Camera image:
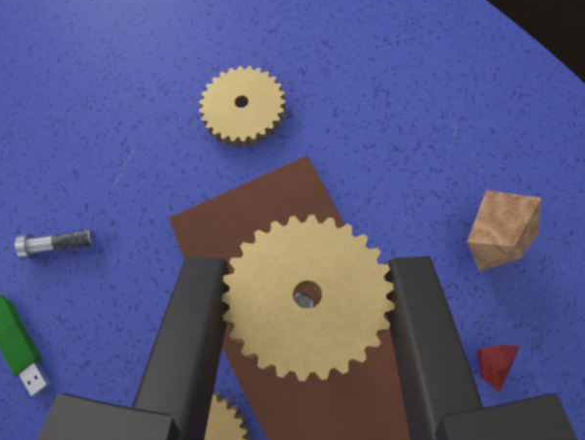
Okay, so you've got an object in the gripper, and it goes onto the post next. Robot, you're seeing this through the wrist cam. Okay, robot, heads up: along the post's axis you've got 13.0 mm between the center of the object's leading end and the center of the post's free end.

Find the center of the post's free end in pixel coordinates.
(301, 303)

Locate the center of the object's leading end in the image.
(308, 301)

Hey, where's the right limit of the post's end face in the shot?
(310, 303)

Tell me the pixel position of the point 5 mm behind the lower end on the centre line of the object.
(307, 296)

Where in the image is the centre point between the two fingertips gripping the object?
(307, 279)

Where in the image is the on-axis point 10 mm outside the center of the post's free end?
(301, 301)

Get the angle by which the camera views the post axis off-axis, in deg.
3

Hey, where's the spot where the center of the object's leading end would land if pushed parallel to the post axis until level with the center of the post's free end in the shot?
(307, 303)

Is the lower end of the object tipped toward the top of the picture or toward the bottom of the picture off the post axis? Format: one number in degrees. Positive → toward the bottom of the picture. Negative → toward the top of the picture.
9

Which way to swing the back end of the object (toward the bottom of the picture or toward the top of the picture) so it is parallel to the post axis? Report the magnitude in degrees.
9° down

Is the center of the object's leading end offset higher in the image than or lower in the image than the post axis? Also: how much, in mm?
0.0 mm

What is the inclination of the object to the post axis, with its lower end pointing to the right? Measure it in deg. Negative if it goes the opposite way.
1

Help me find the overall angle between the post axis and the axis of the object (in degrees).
9
